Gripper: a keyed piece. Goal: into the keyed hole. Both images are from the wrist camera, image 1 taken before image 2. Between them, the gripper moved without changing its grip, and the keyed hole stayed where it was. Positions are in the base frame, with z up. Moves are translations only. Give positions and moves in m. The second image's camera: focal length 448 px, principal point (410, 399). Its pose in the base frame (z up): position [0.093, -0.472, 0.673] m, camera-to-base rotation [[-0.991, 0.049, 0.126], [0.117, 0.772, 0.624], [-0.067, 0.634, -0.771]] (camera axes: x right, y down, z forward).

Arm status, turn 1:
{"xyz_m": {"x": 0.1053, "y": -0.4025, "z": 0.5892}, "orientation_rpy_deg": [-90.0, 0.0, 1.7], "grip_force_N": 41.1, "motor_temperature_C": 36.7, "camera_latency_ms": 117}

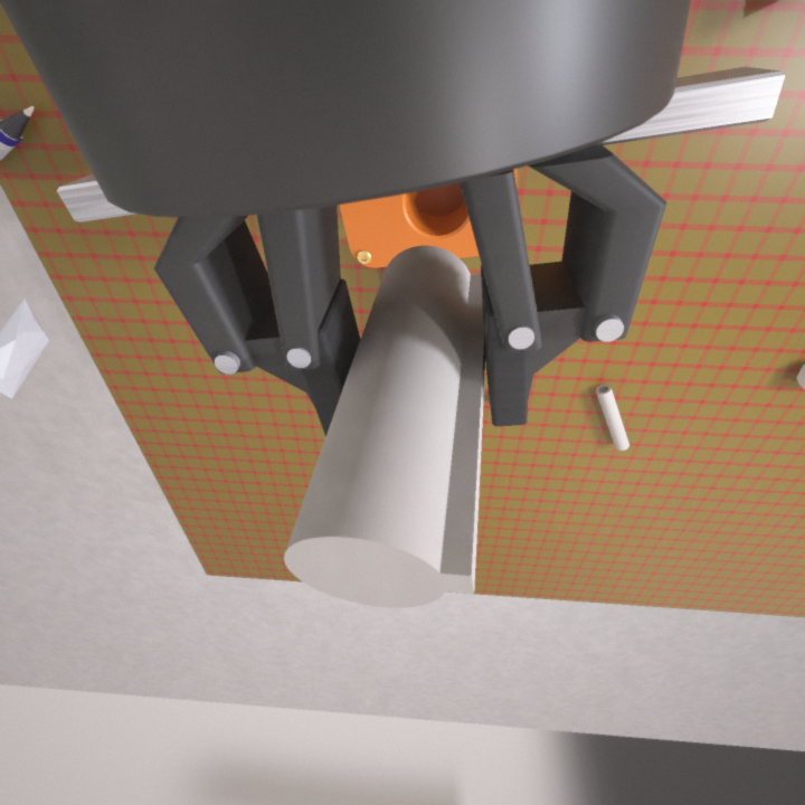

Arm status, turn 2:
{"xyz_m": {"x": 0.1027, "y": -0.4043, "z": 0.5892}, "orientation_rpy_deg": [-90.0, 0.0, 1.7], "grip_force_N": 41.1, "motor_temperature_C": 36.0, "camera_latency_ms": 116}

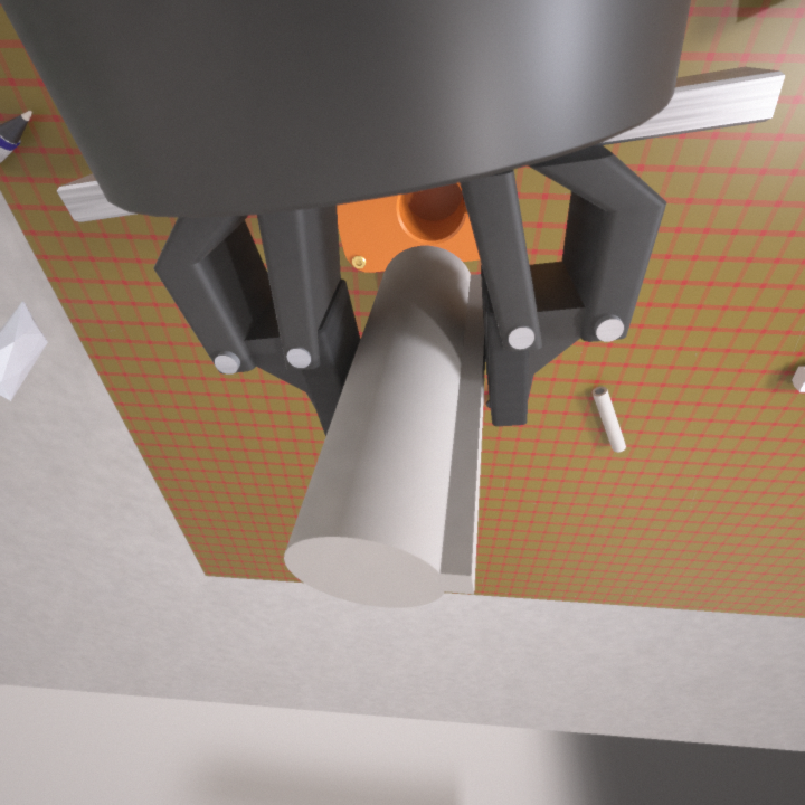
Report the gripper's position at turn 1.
{"x": 0.1053, "y": -0.4025, "z": 0.5892}

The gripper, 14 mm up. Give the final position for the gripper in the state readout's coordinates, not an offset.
{"x": 0.1027, "y": -0.4043, "z": 0.6032}

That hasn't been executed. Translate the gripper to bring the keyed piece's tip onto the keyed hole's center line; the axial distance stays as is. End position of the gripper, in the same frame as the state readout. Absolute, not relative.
{"x": 0.1033, "y": -0.4062, "z": 0.5892}
